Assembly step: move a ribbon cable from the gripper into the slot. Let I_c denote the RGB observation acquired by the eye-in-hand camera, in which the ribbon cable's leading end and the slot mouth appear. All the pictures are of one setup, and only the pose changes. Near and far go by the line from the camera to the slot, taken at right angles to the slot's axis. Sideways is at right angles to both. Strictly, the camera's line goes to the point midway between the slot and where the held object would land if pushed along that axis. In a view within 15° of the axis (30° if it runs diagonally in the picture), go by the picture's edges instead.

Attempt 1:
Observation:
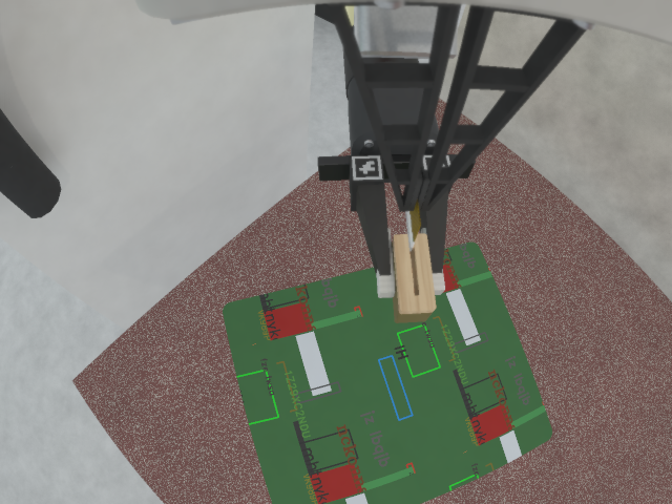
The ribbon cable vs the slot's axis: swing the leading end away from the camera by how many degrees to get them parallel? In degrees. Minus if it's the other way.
-4

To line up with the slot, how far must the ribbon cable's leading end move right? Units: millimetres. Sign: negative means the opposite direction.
9.5

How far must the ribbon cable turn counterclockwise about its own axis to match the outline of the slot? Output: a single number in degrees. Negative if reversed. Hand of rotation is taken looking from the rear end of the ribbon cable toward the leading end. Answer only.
0

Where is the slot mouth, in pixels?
x=414, y=270

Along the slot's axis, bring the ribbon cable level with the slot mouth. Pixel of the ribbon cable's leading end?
x=400, y=249

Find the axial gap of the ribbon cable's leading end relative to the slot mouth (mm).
24.0 mm

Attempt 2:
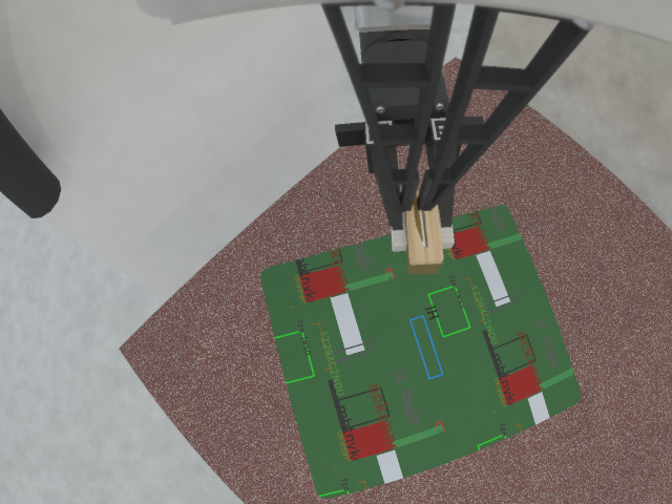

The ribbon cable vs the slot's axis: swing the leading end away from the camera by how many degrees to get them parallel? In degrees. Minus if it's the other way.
-3

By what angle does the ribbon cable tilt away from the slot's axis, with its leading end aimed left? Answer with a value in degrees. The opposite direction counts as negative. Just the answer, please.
-11

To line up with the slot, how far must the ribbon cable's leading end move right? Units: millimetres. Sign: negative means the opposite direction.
0.5

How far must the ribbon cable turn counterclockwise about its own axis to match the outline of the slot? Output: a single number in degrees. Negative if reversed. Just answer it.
-1

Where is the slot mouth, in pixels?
x=423, y=224

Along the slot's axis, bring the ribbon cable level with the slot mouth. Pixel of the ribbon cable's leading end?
x=418, y=249

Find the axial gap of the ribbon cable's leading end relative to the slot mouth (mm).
29.5 mm

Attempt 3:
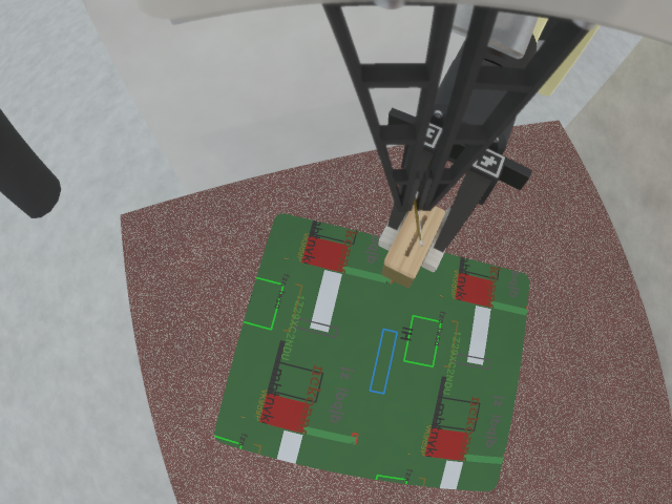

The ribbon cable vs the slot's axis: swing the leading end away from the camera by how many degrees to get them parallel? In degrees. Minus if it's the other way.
-11

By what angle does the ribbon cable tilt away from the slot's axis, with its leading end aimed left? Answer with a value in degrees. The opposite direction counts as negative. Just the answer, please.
-10

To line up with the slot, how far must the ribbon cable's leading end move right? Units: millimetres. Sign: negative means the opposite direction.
0.9

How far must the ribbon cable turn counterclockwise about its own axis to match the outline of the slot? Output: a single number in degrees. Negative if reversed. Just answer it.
-30

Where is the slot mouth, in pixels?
x=416, y=235

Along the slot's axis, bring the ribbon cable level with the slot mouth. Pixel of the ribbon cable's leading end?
x=411, y=242

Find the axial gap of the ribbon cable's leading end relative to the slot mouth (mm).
24.6 mm

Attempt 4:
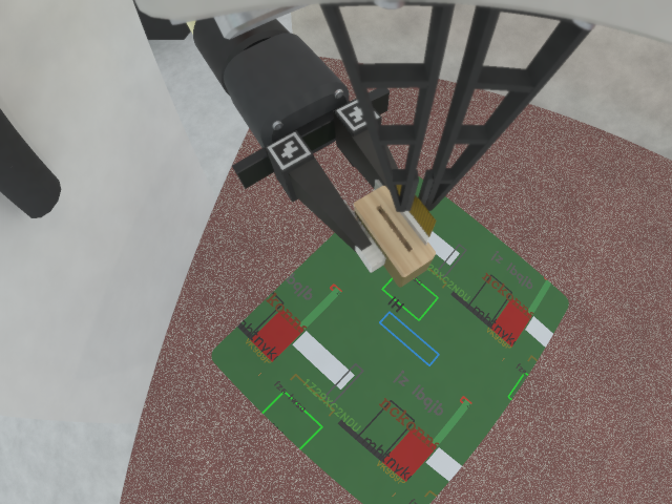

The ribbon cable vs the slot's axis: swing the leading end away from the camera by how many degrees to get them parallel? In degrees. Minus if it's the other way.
-2

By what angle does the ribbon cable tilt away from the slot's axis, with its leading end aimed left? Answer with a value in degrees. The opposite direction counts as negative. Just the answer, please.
-1

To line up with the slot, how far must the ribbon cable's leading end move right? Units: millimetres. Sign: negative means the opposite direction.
-6.2

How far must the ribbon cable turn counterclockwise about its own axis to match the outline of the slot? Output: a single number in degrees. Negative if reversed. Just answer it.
-1

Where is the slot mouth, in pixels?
x=394, y=227

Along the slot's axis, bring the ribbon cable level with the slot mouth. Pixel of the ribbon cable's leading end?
x=410, y=224

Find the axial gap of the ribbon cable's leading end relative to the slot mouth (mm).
0.2 mm

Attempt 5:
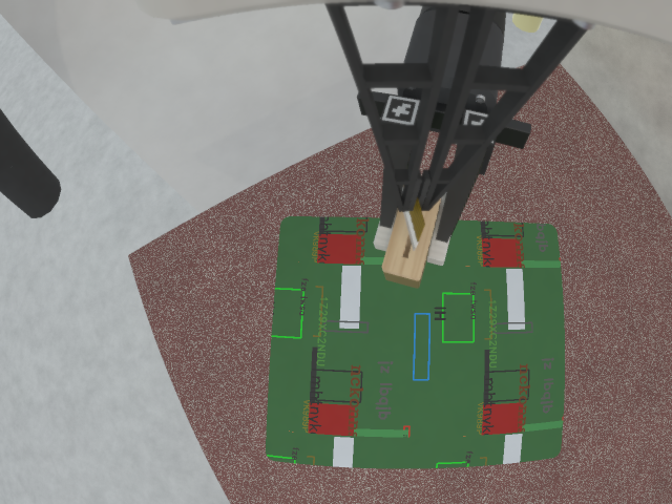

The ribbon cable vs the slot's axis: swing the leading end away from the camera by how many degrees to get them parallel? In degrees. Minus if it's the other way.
5

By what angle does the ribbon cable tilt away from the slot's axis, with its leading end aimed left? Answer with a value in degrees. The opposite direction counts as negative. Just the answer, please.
8

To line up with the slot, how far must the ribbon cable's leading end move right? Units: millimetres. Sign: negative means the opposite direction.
1.9

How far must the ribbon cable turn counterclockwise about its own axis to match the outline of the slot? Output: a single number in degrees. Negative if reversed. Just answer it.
-28

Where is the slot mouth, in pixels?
x=412, y=230

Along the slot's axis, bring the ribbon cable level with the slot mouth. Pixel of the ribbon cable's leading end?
x=407, y=227

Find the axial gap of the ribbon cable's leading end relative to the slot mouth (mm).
1.3 mm

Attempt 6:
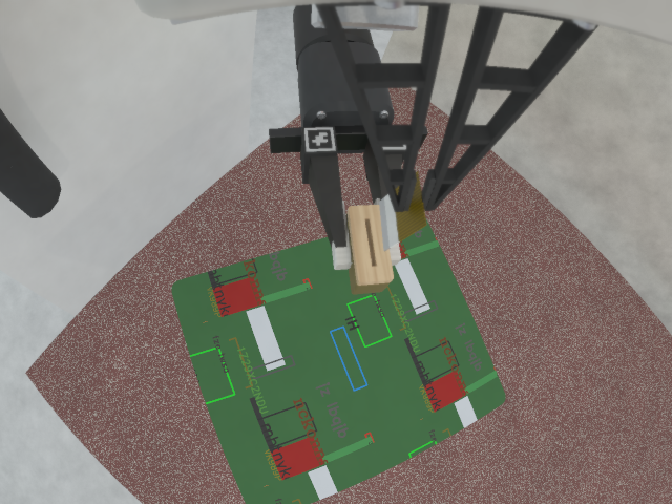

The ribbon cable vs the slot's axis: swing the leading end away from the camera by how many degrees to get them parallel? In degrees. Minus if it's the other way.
12

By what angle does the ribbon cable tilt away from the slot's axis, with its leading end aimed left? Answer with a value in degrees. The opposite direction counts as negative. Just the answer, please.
18

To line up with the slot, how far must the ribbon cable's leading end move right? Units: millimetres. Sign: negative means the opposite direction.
-1.3

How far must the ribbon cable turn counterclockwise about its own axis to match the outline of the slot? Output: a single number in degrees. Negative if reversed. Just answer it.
5

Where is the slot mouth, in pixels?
x=370, y=241

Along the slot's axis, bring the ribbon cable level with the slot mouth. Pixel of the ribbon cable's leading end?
x=371, y=245

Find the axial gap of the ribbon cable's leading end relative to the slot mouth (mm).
22.8 mm

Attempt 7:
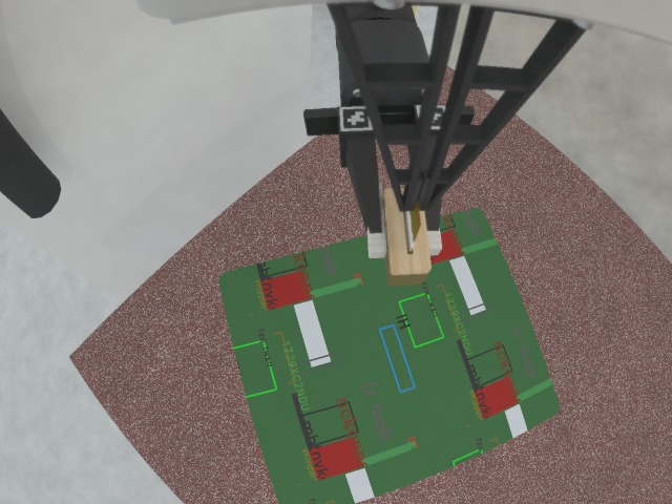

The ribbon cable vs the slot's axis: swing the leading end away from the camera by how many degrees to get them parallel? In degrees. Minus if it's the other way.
0

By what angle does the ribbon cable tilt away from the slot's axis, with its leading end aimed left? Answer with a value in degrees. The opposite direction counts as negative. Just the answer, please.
0

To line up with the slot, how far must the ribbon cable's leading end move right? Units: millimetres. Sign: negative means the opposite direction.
0.0

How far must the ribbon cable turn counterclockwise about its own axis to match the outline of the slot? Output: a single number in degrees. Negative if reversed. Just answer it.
0

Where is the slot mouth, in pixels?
x=407, y=227

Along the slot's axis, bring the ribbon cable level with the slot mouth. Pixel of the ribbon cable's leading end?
x=407, y=227

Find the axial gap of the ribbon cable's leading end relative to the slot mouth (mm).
1.4 mm

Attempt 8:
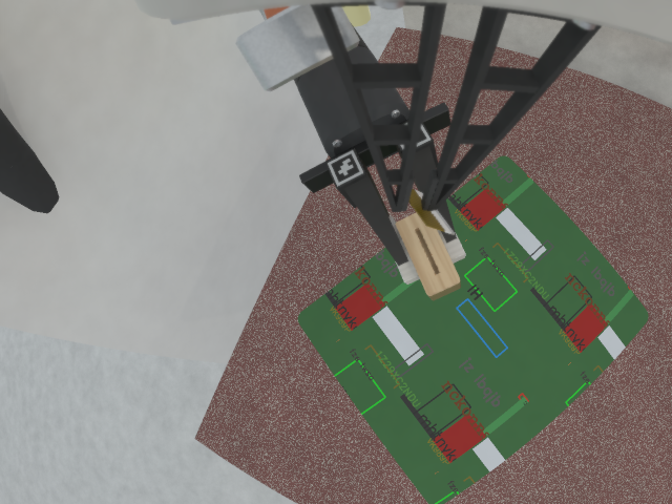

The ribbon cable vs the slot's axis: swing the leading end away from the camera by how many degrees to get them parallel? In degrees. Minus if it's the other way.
-2

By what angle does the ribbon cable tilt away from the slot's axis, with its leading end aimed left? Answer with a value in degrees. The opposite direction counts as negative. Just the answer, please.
-21

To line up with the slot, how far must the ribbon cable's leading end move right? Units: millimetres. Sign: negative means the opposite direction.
-10.4

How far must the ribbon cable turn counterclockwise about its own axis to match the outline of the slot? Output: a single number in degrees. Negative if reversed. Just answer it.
-10

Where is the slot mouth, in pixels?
x=427, y=250

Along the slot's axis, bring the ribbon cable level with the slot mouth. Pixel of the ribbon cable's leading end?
x=442, y=227

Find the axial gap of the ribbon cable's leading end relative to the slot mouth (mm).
19.0 mm
